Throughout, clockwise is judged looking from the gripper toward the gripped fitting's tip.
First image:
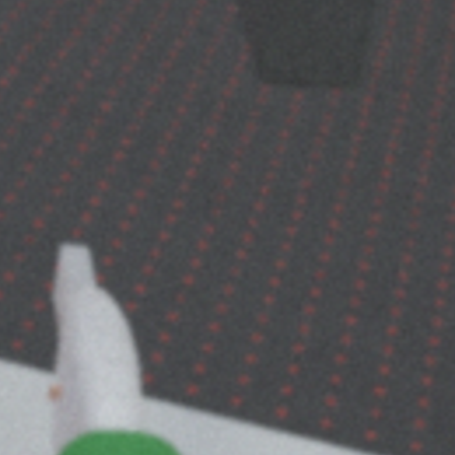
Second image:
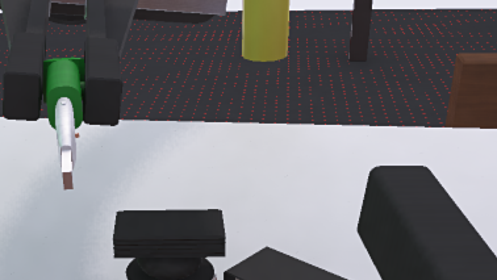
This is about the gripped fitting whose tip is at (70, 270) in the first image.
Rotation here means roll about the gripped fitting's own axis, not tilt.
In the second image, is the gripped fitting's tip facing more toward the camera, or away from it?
Toward
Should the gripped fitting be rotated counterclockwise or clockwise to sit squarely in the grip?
Counterclockwise
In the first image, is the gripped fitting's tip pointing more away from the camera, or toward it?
Away
